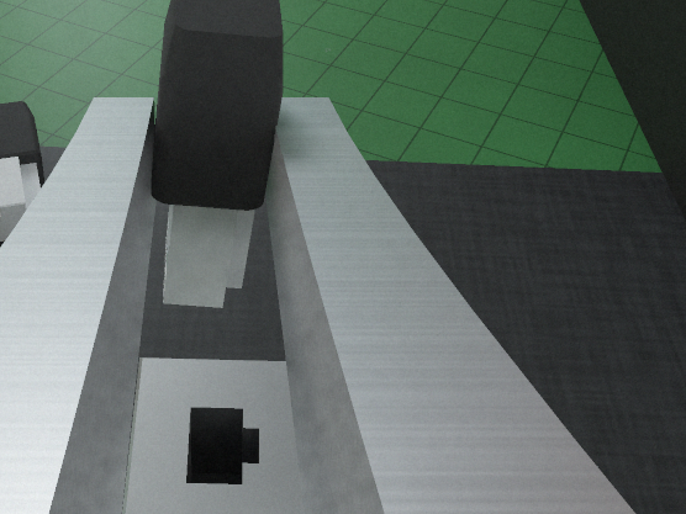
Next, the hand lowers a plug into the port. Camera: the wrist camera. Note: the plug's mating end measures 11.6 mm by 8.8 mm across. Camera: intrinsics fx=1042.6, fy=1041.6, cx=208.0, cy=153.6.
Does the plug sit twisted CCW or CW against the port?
It sits twisted 2° CCW.
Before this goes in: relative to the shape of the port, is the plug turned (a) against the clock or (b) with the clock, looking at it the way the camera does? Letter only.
a
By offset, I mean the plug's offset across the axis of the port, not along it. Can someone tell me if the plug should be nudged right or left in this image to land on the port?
It should be nudged right.
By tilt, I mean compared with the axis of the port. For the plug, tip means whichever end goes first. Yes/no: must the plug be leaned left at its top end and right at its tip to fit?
yes
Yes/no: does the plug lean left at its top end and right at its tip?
no
